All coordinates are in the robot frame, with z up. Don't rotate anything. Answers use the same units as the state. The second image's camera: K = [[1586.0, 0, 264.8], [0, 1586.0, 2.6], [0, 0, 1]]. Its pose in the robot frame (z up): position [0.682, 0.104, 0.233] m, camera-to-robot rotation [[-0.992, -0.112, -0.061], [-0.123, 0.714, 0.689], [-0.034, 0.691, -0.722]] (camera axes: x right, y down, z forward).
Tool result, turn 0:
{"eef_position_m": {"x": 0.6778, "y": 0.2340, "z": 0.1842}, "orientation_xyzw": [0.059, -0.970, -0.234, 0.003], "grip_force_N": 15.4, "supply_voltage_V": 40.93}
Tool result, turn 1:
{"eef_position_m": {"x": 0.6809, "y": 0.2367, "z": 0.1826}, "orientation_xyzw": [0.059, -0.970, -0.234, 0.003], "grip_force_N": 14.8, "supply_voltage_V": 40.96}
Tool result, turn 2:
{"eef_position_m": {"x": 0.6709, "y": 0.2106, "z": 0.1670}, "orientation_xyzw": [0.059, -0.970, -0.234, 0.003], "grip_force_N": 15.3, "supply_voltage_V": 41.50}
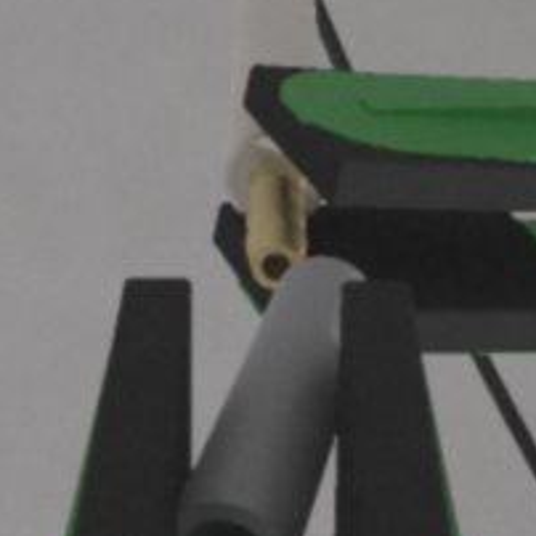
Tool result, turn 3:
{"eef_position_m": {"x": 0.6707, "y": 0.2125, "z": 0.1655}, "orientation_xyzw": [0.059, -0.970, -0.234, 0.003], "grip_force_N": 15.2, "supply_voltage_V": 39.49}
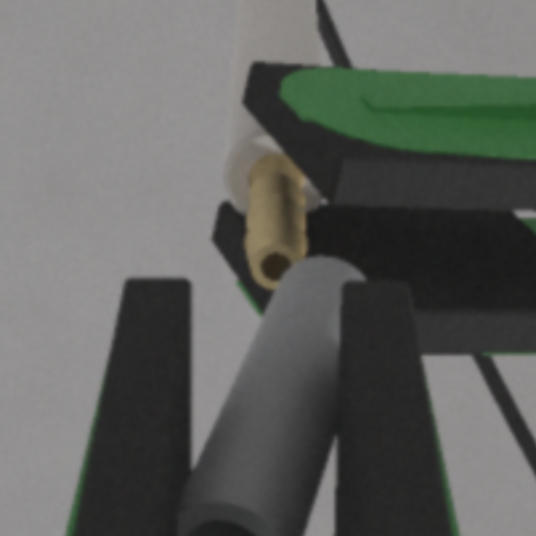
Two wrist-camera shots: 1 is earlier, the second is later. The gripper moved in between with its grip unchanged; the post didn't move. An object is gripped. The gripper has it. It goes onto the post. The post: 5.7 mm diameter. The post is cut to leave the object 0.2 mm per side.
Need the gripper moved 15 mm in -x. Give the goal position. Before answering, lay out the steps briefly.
Now at {"x": 0.6707, "y": 0.2125, "z": 0.1655}
Move by {"x": -0.0150, "y": 0.0000, "z": 0.0000}
x: 0.6707 - 0.0150 = 0.6557
y: 0.2125 + 0.0000 = 0.2125
z: 0.1655 + 0.0000 = 0.1655
Final answer: {"x": 0.6557, "y": 0.2125, "z": 0.1655}
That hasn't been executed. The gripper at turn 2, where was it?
{"x": 0.6709, "y": 0.2106, "z": 0.1670}
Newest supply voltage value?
39.49 V
